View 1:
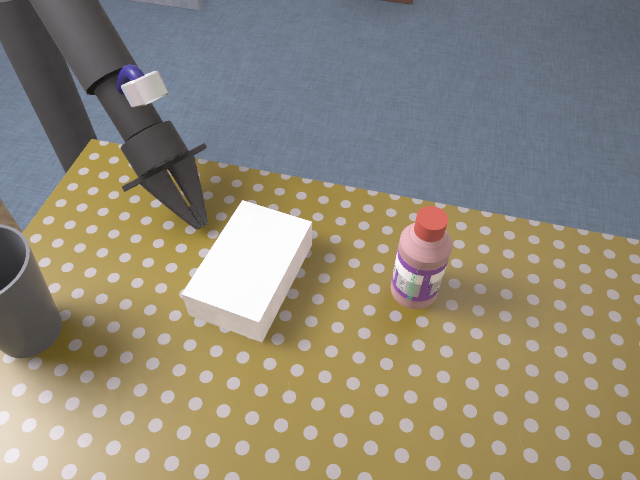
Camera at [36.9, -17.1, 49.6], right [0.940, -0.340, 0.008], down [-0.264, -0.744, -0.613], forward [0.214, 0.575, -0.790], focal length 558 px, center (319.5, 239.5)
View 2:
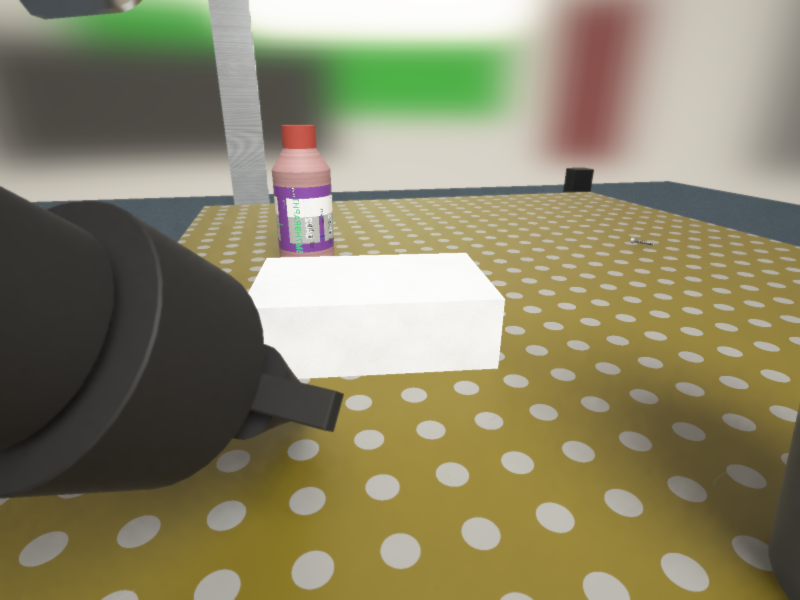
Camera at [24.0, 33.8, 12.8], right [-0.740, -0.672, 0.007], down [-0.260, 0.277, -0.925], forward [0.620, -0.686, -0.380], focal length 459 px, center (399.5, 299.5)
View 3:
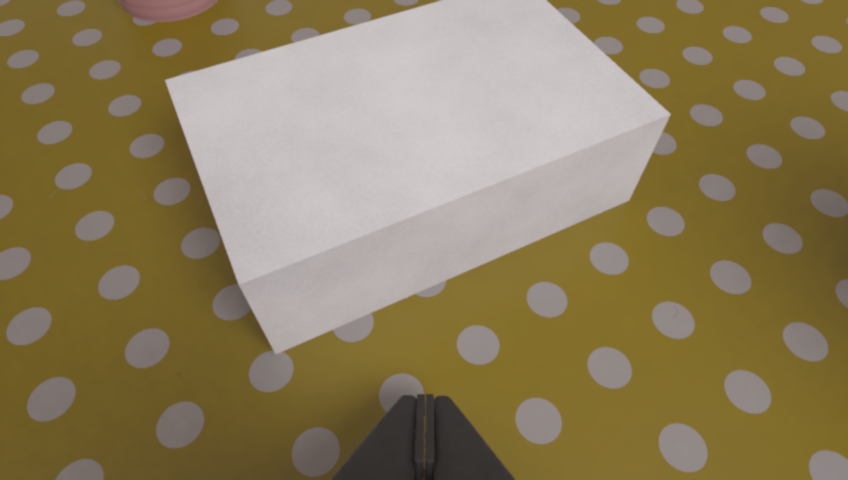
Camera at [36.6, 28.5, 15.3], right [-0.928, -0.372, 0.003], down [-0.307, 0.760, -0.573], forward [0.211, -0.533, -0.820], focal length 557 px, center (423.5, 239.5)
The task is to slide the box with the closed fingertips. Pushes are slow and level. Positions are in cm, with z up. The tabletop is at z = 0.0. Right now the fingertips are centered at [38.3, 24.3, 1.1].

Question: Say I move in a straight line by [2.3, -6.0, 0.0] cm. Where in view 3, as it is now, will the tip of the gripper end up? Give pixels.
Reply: [427, 213]

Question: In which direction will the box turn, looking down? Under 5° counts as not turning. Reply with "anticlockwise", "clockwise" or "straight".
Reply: straight
